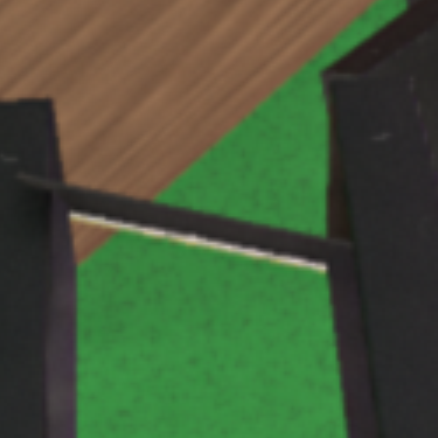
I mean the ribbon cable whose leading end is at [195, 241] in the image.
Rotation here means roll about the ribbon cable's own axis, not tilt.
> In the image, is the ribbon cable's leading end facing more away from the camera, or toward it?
away

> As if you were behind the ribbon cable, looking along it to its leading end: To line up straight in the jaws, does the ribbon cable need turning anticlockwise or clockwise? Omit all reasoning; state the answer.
anticlockwise

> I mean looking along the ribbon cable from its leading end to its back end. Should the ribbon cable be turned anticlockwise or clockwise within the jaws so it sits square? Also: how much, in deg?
clockwise, 15°
